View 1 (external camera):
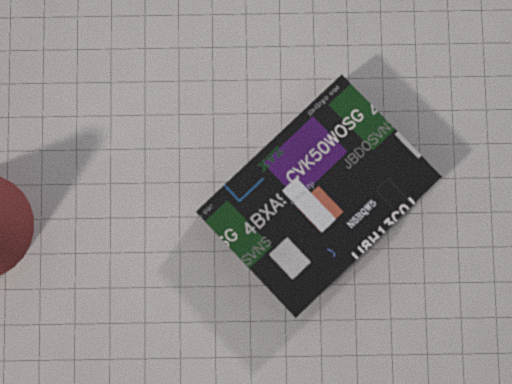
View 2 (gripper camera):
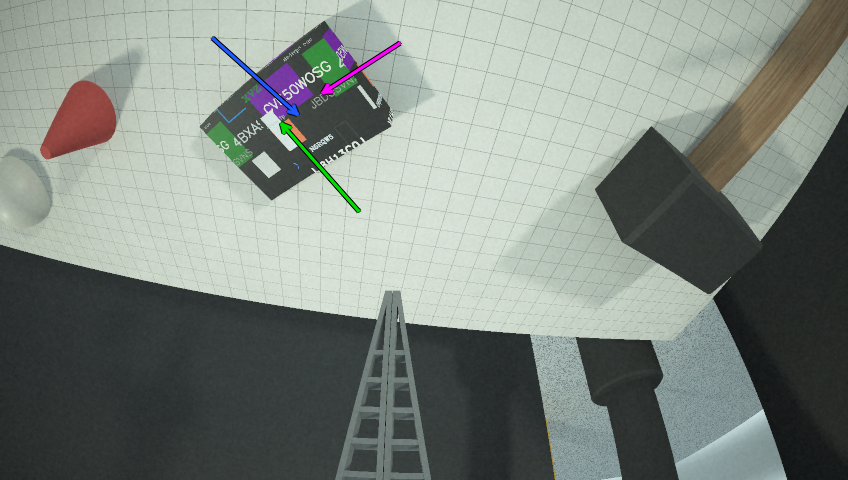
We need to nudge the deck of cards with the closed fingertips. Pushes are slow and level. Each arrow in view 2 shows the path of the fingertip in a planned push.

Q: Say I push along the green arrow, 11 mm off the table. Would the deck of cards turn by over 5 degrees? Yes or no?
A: Yes
